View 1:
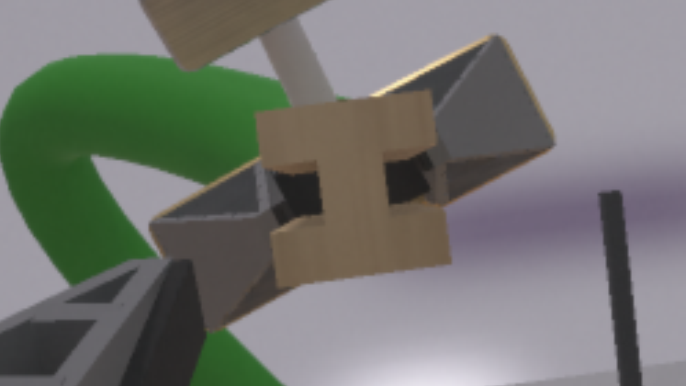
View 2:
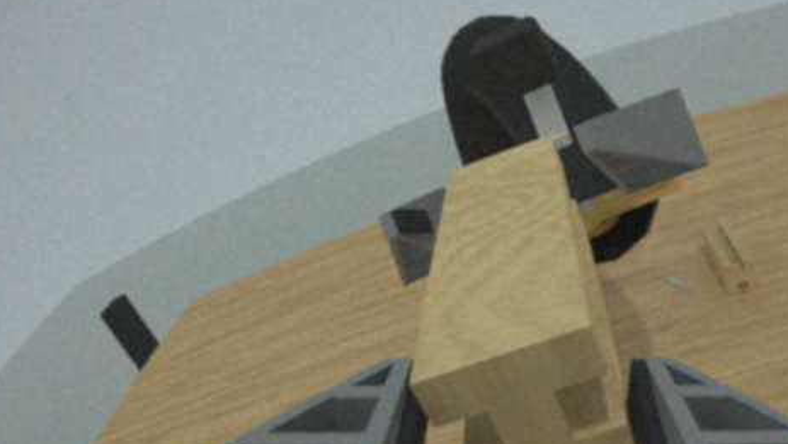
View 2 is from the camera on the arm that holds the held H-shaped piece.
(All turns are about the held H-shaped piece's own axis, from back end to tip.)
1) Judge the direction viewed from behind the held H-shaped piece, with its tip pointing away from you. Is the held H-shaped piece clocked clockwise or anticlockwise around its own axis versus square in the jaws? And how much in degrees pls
20.9 degrees anticlockwise
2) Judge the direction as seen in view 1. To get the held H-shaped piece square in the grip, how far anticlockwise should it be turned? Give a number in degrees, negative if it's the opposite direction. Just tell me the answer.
20.9
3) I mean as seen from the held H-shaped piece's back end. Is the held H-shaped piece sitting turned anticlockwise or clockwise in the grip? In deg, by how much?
20.9 degrees anticlockwise
